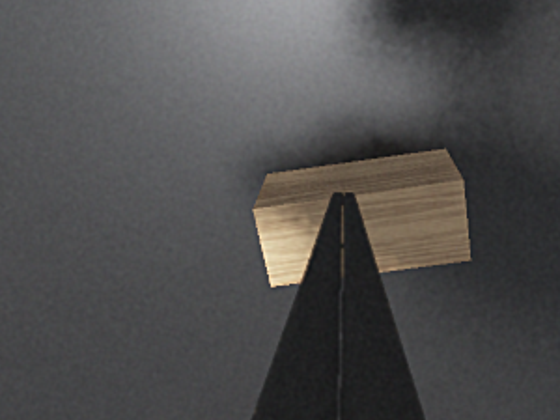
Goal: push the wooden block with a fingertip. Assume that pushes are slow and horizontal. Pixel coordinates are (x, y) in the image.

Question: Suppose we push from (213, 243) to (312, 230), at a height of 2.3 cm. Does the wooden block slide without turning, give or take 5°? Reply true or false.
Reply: true
